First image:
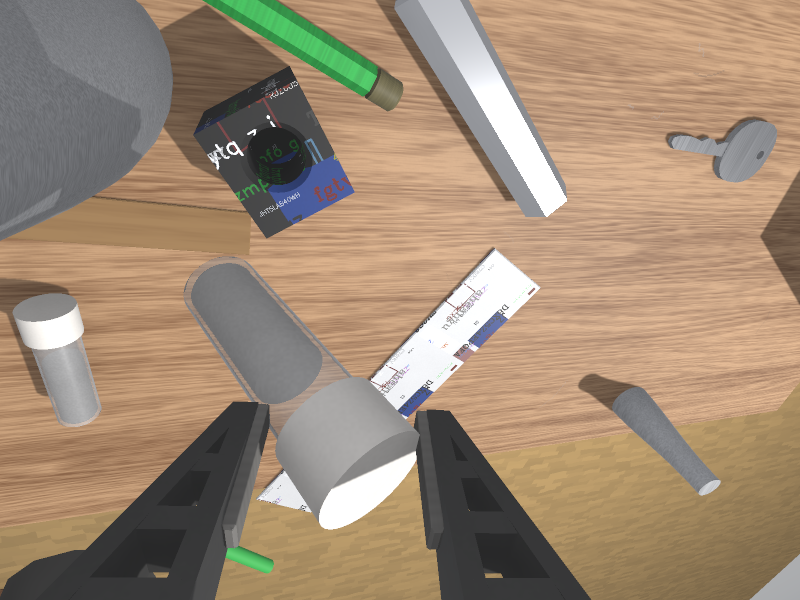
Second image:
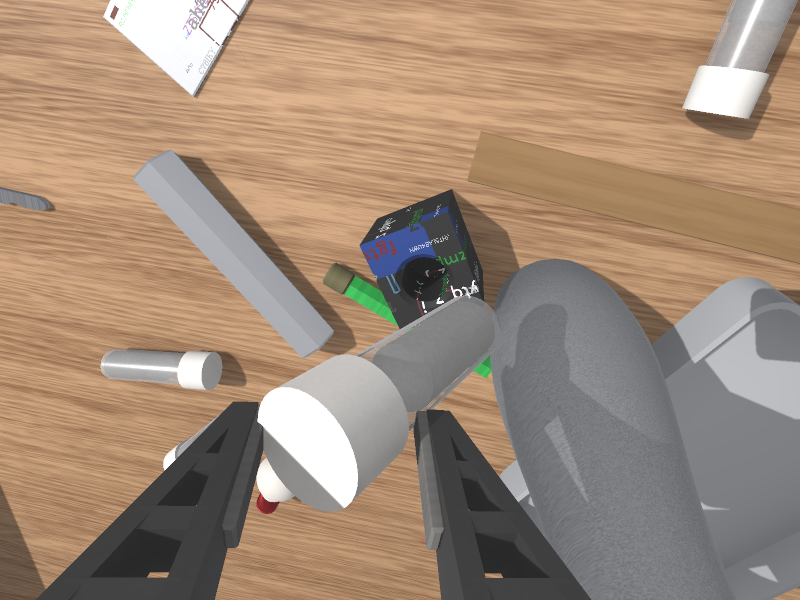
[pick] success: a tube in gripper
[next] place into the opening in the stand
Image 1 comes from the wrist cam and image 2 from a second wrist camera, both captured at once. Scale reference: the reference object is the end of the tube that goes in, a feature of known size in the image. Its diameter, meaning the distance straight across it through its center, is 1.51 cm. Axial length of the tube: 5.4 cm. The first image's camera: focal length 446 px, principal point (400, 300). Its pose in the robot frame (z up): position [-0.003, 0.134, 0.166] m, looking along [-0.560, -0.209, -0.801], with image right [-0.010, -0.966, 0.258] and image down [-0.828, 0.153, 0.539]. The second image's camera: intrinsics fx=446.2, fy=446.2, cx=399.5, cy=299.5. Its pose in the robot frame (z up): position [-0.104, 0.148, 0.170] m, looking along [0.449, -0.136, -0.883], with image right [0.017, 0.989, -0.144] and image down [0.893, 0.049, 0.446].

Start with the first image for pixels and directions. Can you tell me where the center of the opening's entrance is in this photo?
(277, 158)

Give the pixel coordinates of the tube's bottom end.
(219, 285)

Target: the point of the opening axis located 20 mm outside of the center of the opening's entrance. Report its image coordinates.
(280, 181)

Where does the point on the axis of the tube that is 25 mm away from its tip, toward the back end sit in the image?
(277, 358)

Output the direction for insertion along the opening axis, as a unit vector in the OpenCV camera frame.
[-0.26, -0.54, 0.80]

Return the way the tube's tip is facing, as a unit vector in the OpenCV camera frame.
[-0.63, -0.53, 0.56]

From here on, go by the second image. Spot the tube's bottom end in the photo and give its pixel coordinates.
(471, 326)

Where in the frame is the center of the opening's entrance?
(424, 282)

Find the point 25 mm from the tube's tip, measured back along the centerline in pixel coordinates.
(414, 368)

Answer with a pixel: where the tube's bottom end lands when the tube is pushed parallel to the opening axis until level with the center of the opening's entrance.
(471, 252)

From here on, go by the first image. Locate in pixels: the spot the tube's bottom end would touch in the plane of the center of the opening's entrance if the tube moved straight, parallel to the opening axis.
(230, 201)

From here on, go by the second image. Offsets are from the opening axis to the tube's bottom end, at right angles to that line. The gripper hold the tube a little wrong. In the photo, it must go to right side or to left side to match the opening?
Left side

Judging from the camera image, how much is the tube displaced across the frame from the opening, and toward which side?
14.2 mm toward the right

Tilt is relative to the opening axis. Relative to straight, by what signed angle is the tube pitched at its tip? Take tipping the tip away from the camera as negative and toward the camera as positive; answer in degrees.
-6°

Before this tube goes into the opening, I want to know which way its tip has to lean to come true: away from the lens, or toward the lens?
Toward the lens

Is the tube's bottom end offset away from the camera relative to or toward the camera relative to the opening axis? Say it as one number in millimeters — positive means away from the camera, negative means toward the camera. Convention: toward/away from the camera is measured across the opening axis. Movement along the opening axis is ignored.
-12.7

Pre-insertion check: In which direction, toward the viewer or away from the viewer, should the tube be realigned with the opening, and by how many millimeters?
Away from the viewer, 12.7 mm

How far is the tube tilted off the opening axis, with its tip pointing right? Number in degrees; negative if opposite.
25

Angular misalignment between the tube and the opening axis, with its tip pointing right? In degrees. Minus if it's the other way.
25

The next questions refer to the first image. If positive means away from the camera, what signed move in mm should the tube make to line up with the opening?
-14.2 mm

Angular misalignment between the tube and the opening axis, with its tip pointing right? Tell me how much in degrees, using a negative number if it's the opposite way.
-26

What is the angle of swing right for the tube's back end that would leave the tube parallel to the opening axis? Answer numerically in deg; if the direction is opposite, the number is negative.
-26
